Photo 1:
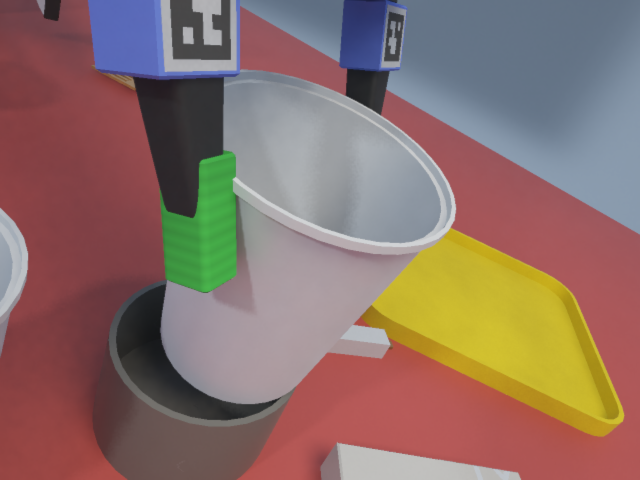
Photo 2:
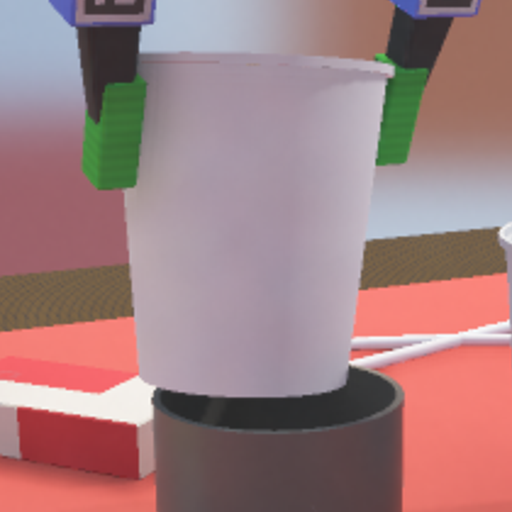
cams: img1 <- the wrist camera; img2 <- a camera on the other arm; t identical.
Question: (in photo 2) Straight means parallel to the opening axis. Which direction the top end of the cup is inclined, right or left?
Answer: It is inclined to the right.
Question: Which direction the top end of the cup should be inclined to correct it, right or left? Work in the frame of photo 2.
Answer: It should be inclined to the left.
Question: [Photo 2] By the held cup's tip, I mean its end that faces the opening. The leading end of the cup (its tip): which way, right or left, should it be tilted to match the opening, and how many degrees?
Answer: Right, 3°
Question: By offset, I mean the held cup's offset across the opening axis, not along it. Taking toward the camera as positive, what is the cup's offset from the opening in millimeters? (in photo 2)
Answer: -1.2 mm
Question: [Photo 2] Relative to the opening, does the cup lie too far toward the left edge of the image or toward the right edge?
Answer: It lies too far toward the left edge.
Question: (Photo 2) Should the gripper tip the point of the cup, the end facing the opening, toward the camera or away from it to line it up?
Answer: Away from it
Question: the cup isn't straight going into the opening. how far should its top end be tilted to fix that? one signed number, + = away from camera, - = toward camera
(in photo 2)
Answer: -7°
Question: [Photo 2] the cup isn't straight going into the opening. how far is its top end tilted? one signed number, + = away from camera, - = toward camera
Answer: +7°
